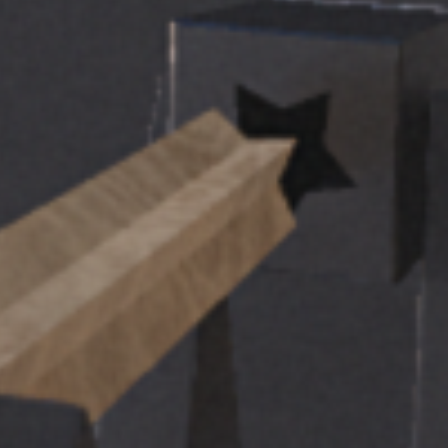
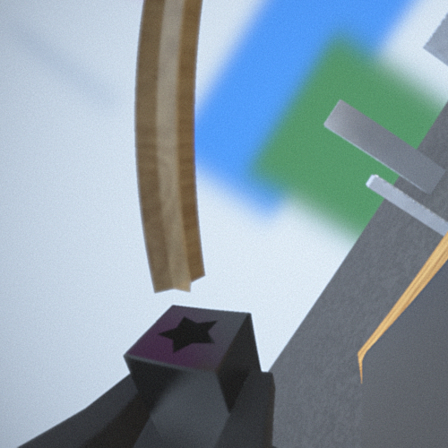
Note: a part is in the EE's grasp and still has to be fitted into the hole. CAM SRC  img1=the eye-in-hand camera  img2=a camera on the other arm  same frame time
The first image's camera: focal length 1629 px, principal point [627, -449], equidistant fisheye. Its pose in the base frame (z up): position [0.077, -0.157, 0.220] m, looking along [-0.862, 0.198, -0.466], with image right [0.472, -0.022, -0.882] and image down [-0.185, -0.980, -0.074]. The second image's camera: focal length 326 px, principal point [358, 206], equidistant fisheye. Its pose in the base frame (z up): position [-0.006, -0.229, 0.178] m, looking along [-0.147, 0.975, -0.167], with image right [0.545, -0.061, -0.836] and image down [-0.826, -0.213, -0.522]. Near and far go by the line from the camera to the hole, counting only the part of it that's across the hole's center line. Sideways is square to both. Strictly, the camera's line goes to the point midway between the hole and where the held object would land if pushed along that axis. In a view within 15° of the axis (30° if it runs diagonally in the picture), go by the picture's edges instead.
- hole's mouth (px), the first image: [280, 153]
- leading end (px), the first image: [237, 178]
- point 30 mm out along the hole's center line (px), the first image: [145, 225]
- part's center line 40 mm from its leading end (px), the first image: [29, 333]
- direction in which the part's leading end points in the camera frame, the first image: [0.04, 0.16, 0.99]
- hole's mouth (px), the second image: [189, 332]
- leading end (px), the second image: [176, 281]
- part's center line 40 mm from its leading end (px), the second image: [165, 46]
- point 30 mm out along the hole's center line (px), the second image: [162, 175]
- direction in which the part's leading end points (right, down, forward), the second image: [-0.04, 0.97, 0.25]
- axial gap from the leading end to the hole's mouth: 11.2 mm
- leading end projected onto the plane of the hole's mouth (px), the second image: [189, 333]
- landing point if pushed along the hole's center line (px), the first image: [280, 154]

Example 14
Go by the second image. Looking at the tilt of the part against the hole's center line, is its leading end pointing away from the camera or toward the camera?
away

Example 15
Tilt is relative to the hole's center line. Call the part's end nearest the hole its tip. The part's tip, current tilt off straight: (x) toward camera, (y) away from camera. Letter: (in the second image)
y

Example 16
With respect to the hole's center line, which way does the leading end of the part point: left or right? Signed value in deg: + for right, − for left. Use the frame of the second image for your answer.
-1

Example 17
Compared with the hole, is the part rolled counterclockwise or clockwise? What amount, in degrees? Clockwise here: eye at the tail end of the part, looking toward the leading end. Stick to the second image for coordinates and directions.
clockwise, 17°

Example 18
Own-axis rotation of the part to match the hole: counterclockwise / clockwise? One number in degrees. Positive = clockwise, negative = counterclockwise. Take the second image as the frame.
-17

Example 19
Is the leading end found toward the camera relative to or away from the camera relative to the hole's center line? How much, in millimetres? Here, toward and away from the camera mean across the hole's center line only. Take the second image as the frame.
toward, 0.1 mm
